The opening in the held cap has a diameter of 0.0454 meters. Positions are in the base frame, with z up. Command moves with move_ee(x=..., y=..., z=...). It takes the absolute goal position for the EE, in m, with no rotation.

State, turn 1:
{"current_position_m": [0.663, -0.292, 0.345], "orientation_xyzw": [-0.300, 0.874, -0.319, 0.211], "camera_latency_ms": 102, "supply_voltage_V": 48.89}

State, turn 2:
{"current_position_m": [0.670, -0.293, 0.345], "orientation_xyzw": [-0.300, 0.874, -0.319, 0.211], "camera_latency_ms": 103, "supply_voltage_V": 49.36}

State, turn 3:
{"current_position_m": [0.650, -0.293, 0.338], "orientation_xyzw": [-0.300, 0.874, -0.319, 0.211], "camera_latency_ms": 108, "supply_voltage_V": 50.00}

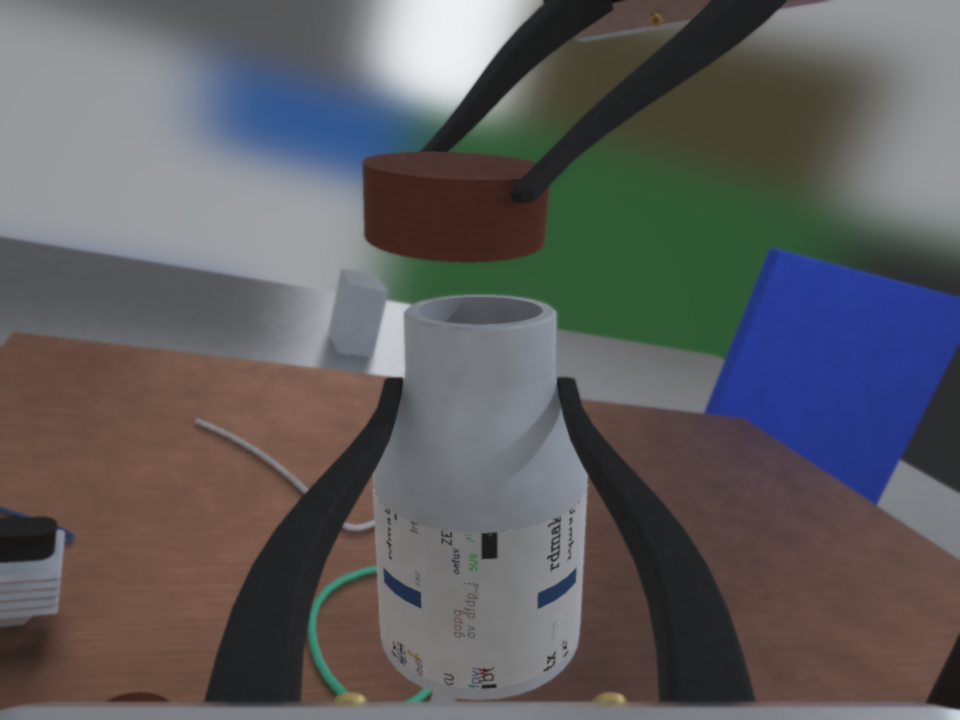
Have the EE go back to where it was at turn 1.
move_ee(x=0.663, y=-0.292, z=0.345)
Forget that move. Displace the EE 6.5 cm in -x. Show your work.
Now at [0.650, -0.293, 0.338]
Move by [-0.065, 0.000, 0.000]
x: 0.650 - 0.065 = 0.585
y: -0.293 + 0.000 = -0.293
z: 0.338 + 0.000 = 0.338
Final answer: move_ee(x=0.585, y=-0.293, z=0.338)
